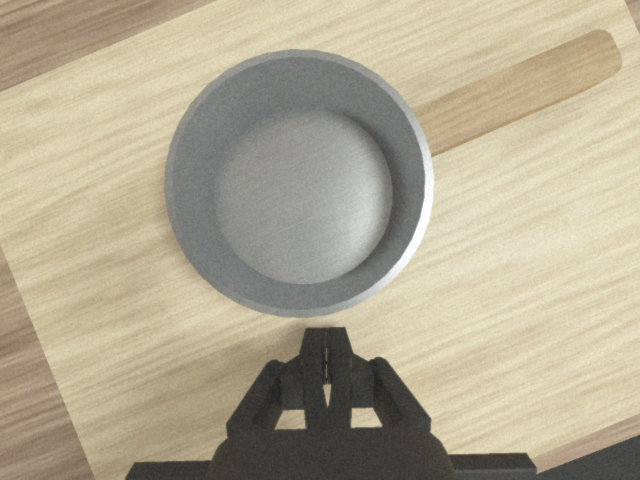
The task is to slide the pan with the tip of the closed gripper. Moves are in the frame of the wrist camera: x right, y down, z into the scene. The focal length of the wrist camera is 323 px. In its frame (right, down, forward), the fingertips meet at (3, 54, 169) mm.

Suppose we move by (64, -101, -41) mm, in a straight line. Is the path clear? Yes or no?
No
